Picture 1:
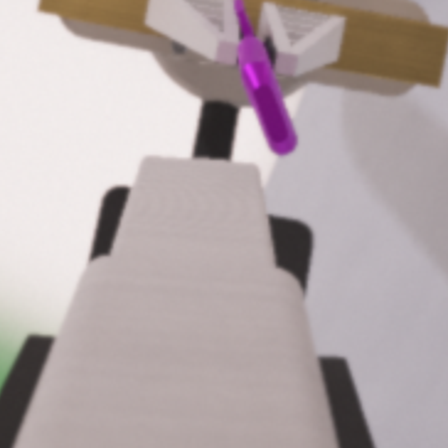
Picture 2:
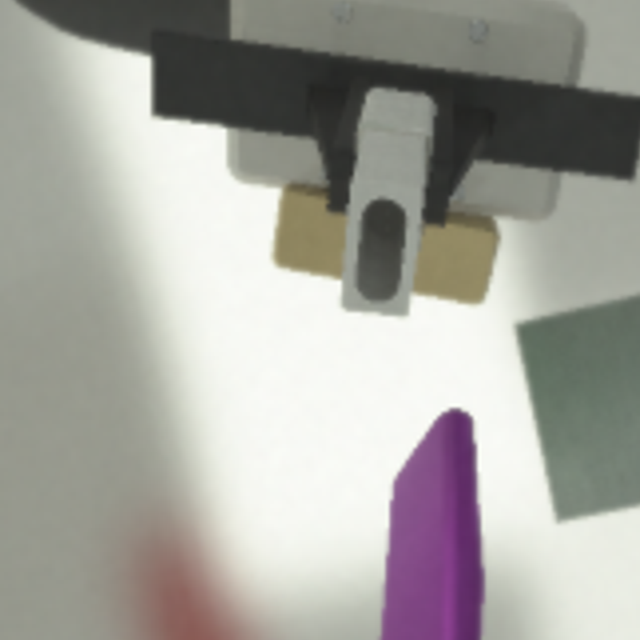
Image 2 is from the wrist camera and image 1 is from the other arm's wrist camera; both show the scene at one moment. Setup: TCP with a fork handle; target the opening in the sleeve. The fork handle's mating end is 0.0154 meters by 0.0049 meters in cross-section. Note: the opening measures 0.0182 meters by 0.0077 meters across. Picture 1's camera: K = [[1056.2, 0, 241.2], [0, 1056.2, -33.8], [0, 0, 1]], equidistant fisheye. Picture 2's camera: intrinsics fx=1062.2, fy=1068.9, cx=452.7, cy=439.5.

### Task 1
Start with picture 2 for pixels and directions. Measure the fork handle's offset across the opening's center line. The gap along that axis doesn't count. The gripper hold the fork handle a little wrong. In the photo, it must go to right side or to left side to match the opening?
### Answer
Left side

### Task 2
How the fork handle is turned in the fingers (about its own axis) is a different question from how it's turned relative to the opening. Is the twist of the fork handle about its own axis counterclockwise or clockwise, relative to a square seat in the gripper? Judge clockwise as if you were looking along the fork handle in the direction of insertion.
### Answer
Clockwise

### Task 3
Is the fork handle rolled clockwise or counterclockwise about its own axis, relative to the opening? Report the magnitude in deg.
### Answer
Clockwise, 25.5 degrees

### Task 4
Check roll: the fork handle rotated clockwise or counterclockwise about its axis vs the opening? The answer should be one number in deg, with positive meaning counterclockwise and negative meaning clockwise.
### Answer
-25.5

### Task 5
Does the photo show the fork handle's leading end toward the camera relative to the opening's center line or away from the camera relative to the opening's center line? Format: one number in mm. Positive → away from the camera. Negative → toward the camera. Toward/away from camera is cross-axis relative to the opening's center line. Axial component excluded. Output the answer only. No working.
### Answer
7

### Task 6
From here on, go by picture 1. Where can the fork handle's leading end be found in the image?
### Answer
(271, 113)

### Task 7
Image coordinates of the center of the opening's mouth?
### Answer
(192, 265)

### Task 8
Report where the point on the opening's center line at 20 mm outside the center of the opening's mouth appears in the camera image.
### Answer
(196, 211)

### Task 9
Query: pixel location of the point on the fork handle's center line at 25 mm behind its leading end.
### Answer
(264, 86)

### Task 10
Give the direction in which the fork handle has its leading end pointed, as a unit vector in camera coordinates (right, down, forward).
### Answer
[0.02, 0.05, -1.00]

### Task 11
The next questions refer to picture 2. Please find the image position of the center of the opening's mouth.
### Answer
(380, 251)

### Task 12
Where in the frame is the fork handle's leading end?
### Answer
(432, 441)

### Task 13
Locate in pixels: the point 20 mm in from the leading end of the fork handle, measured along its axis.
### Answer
(431, 526)

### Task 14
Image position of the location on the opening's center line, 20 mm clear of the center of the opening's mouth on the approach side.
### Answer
(374, 295)

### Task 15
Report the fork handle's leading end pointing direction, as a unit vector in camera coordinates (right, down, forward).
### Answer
[-0.01, -0.48, 0.88]

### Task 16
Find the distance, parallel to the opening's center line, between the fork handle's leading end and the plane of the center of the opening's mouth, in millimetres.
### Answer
51 mm

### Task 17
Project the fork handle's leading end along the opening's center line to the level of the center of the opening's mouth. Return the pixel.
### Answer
(434, 298)

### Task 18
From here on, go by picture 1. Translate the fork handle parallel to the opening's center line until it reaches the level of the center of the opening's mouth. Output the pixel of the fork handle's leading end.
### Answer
(295, 206)

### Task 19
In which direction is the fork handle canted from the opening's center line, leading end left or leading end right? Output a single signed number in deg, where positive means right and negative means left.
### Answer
0.0

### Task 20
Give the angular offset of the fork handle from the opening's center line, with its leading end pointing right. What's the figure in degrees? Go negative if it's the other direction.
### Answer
0.0
